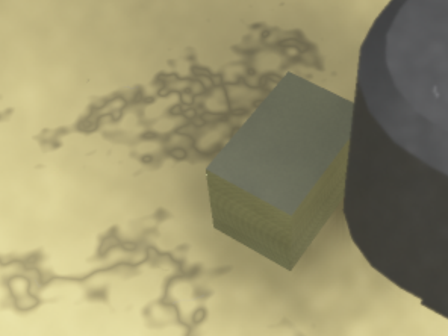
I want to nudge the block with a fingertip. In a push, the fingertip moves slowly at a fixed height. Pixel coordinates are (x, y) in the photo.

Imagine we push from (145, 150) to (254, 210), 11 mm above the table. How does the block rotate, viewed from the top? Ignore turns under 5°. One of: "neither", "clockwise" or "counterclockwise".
counterclockwise
